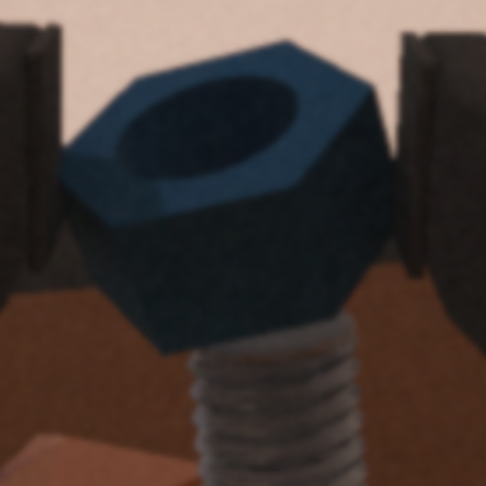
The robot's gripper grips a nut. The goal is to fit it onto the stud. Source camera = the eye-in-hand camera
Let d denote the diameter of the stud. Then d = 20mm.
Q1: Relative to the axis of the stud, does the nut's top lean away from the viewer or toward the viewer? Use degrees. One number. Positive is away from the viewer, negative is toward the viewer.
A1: -19

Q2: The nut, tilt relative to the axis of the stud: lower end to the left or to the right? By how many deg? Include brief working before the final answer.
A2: Lower end at x=249, y=251
10 mm back along its center line: x=224, y=179
If it were straight, that would be at x=242, y=165
The difference has a component of 18.1 px to the left
At about 9.03 px/mm, that's 18.1 / 9.03 = 2.0 mm
Its top leans asin(2.0 / 10) = 12° that way, so its lower end points to the right
=> Right, 12 degrees

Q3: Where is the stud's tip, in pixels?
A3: x=270, y=322

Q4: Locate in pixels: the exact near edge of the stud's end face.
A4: x=272, y=348

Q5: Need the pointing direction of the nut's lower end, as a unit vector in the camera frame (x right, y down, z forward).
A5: [0.27, 0.83, 0.49]

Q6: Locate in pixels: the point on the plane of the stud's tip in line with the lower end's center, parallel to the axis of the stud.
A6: x=255, y=326
